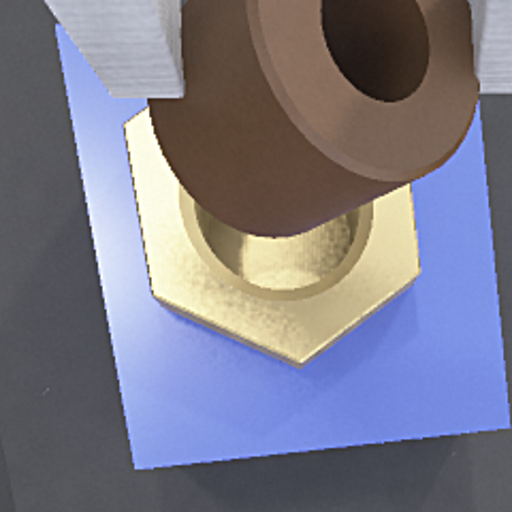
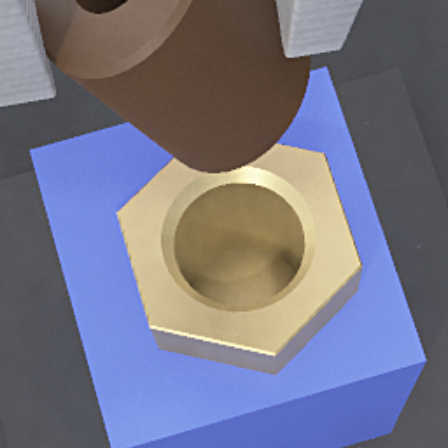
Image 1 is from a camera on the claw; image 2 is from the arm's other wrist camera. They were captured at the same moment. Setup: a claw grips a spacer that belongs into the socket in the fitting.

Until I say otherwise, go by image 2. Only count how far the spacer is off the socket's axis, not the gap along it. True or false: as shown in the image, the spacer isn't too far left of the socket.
True
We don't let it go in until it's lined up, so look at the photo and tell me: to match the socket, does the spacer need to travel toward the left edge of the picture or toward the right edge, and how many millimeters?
Toward the left edge, 1.4 mm
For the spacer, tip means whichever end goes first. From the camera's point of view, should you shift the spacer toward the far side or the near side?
The near side
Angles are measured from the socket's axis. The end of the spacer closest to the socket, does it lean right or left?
It leans right.
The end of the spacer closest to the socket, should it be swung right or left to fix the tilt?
It should be swung left.
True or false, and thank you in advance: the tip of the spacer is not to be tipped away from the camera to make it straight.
True
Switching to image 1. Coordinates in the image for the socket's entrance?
(277, 200)
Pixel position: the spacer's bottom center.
(257, 121)
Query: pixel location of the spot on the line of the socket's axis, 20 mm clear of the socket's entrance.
(274, 160)
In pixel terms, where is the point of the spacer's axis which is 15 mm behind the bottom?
(322, 73)
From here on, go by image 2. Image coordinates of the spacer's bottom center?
(229, 83)
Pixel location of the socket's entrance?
(238, 238)
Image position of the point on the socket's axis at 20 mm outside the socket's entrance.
(230, 174)
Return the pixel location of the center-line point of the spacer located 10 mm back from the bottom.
(189, 40)
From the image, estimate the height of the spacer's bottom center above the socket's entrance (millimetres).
38.8
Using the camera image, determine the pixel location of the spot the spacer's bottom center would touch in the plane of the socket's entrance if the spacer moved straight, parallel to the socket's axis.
(245, 230)
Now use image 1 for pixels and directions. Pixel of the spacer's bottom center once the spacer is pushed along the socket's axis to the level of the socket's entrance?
(267, 208)
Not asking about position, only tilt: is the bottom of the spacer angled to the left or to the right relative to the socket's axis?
Left
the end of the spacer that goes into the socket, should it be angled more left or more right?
right
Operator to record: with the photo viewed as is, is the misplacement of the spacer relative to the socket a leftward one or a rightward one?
Leftward
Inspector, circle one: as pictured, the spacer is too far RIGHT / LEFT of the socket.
Left
